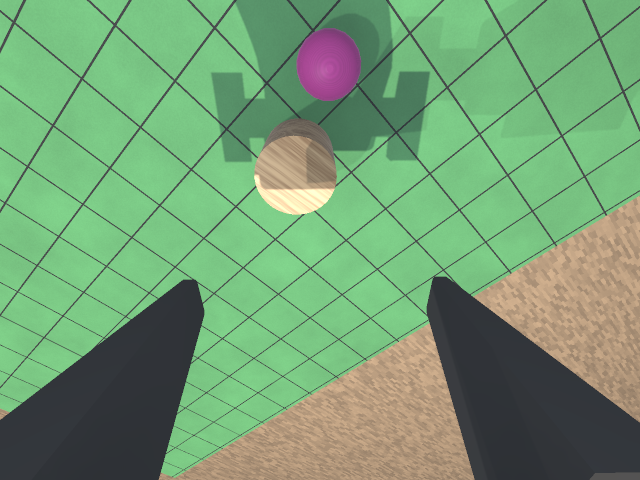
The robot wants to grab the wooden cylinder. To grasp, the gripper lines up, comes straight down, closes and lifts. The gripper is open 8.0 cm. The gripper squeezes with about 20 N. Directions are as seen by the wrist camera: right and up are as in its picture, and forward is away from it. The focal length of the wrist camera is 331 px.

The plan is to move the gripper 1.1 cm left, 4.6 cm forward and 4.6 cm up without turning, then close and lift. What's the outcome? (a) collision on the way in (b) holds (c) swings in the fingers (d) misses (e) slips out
d

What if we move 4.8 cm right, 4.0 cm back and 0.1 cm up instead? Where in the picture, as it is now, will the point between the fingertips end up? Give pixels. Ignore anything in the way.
[524, 320]

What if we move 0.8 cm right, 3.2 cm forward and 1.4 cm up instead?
[334, 251]

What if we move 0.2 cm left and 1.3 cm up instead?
[308, 256]
